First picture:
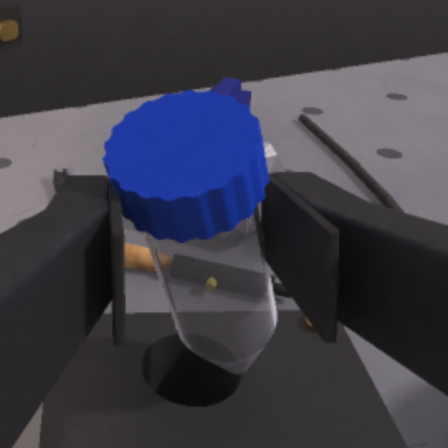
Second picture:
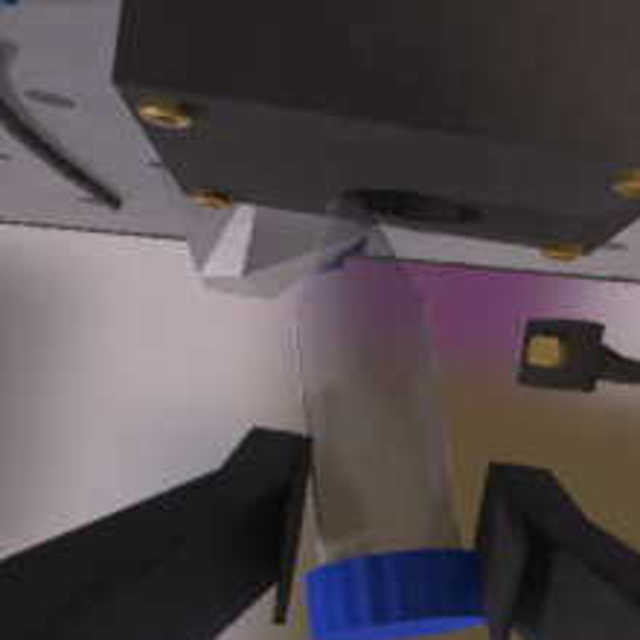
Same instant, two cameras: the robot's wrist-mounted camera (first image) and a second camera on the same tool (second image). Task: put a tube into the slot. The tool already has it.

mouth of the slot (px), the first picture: [190, 367]
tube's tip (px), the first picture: [237, 363]
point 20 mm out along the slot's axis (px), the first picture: [193, 288]
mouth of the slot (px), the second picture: [412, 207]
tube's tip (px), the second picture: [346, 204]
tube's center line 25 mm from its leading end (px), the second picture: [366, 363]
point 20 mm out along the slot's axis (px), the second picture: [392, 340]
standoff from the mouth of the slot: 1.0 mm
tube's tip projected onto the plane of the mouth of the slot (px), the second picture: [347, 197]
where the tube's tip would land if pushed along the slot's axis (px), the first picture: [237, 367]
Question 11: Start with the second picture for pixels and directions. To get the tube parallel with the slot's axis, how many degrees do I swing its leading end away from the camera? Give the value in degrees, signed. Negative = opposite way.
-16
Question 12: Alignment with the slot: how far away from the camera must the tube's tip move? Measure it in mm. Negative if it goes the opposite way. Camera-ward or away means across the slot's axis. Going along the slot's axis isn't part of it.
0.2
